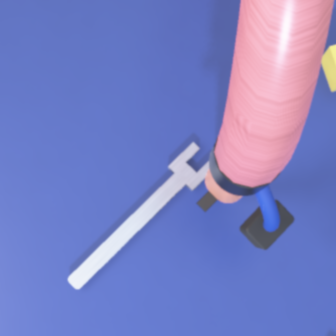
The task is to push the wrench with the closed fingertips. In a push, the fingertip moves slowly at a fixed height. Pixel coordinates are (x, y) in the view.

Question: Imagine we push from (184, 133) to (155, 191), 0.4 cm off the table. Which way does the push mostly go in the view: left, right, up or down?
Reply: down

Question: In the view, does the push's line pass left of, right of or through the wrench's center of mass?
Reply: Through it

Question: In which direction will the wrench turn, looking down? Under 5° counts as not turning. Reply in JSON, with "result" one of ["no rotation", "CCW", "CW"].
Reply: {"result": "no rotation"}
